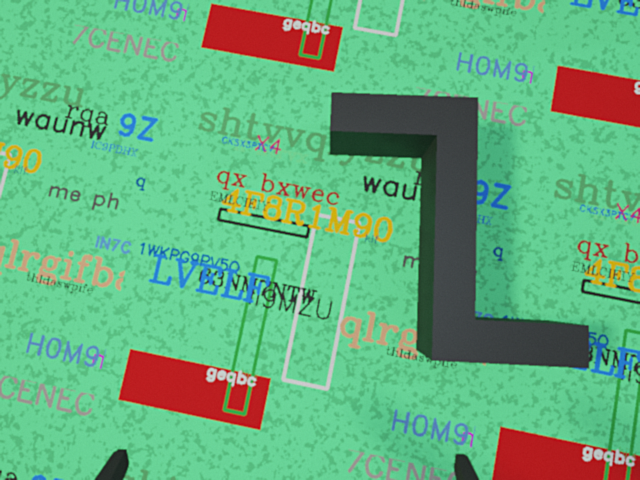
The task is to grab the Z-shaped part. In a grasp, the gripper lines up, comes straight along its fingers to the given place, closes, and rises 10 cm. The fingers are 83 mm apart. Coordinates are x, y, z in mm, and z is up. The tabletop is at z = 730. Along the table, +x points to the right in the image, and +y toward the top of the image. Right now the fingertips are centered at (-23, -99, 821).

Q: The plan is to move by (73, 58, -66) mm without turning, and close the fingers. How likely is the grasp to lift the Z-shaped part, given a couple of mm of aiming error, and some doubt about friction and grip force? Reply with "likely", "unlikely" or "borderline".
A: likely

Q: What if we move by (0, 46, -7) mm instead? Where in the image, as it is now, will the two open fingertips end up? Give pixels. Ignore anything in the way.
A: (145, 275) and (443, 277)
